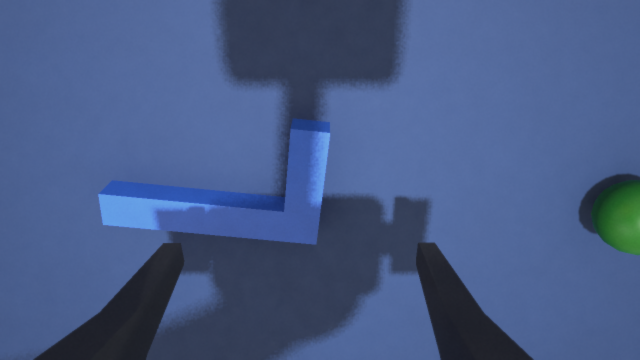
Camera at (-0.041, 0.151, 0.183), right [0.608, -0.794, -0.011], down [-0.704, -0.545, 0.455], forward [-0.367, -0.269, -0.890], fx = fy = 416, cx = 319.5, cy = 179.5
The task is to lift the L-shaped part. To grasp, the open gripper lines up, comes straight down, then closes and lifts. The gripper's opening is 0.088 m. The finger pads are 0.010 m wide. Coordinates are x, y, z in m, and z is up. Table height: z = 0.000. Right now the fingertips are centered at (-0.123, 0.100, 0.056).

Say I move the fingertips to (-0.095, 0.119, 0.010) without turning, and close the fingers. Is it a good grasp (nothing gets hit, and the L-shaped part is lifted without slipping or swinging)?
Yes

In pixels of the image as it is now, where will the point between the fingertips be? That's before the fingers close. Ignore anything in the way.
(307, 126)

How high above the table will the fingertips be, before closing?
0.010 m
